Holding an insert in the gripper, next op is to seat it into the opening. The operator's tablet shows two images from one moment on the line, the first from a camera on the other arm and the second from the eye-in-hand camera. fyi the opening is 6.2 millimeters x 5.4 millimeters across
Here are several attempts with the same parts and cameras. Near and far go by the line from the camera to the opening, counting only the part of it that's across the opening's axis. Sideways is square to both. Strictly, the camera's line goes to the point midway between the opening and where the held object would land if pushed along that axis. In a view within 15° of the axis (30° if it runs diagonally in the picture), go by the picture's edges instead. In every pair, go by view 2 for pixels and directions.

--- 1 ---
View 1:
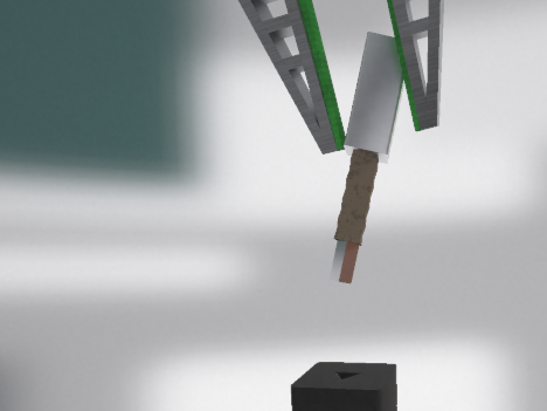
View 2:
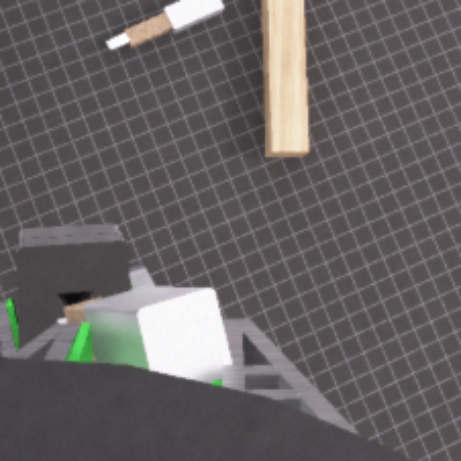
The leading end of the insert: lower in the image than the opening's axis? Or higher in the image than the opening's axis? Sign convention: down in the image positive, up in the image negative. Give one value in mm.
-0.8

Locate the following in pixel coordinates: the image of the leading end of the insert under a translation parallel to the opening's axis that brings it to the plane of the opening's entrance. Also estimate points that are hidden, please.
(68, 298)

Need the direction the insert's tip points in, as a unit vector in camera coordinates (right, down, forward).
[-0.39, 0.20, 0.90]

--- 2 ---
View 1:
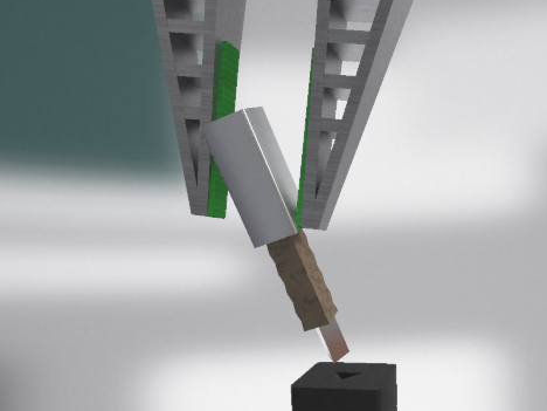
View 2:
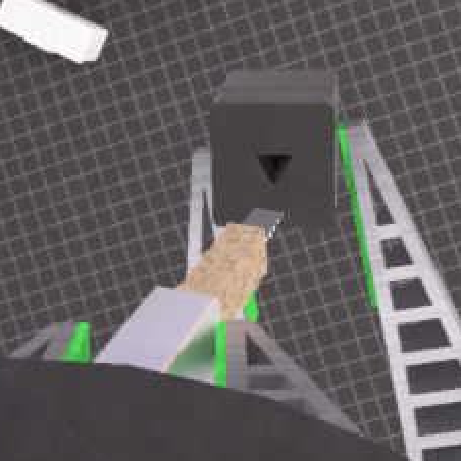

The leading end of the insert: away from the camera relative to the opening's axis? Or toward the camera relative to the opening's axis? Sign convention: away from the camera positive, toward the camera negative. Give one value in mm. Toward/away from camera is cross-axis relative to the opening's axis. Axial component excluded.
+6.5

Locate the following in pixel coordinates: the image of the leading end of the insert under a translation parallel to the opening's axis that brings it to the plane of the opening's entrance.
(273, 205)

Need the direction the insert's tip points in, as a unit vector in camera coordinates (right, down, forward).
[0.40, -0.37, 0.84]

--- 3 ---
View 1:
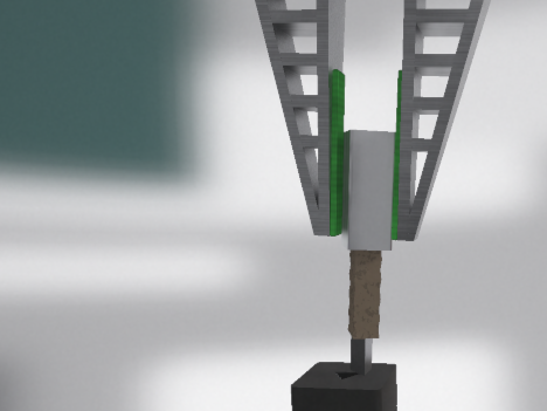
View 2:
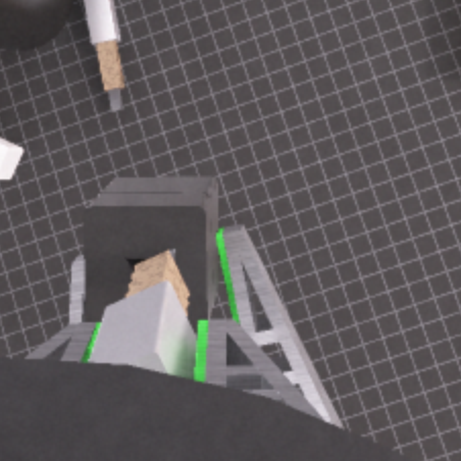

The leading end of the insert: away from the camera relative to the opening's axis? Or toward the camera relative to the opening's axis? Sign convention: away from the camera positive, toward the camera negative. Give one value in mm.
-2.8

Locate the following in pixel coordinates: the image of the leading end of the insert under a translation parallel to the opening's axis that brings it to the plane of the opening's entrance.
(165, 261)

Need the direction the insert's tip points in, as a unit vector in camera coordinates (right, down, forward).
[-0.02, -0.11, 0.99]

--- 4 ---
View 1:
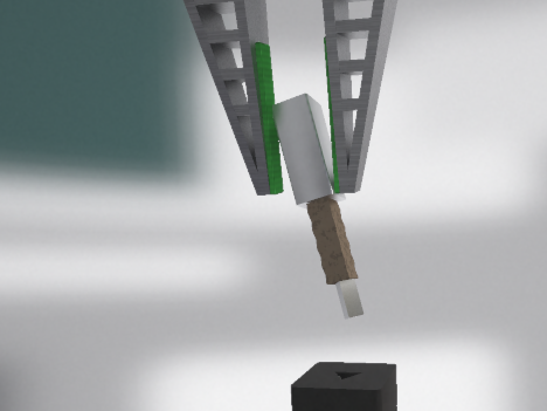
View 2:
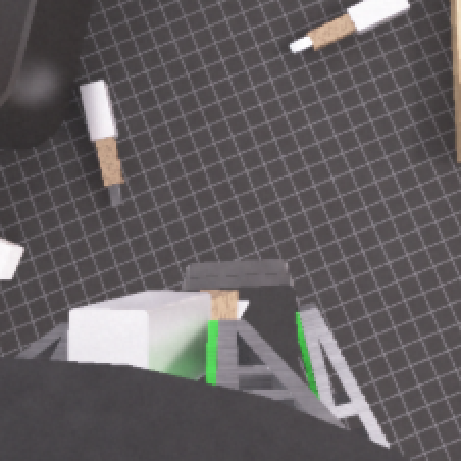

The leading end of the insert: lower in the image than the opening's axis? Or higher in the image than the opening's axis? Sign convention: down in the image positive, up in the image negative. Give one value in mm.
-9.4

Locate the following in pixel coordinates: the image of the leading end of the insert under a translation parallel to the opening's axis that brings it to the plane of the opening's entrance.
(234, 294)

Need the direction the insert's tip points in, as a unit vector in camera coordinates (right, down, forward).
[0.26, 0.14, 0.96]

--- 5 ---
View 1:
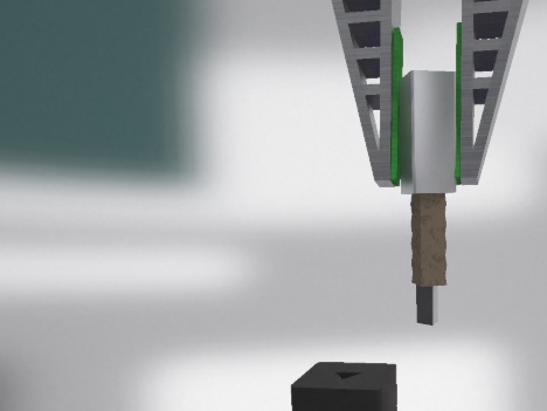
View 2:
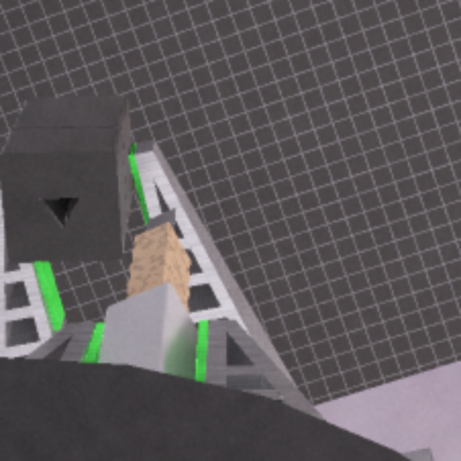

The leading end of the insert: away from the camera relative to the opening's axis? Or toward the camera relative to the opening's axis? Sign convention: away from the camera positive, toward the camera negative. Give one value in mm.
-7.8

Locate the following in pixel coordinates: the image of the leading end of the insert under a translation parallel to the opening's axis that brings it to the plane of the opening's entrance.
(169, 187)

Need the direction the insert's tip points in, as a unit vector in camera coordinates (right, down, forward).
[-0.02, -0.34, 0.94]

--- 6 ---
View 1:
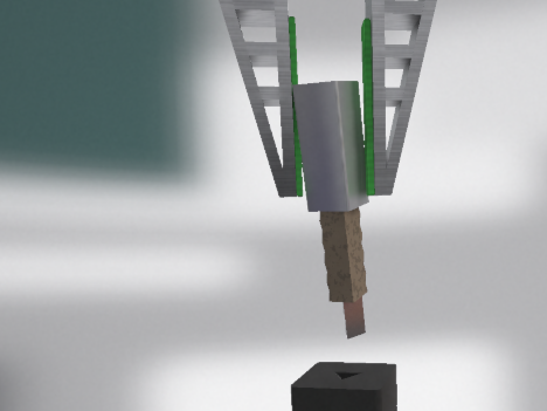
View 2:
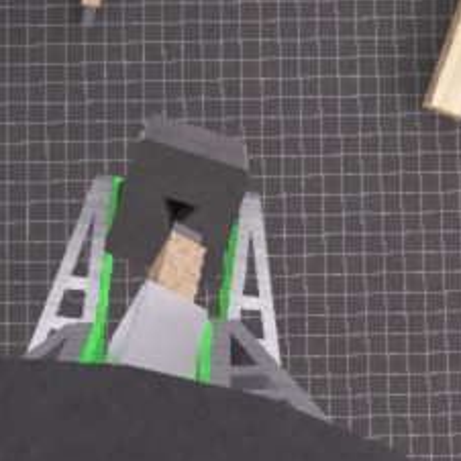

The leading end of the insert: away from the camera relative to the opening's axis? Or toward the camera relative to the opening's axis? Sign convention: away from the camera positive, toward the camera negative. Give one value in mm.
+1.0

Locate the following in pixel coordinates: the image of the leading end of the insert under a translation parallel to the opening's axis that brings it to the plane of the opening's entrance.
(186, 219)

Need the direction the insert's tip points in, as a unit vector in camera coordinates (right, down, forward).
[0.06, -0.26, 0.96]
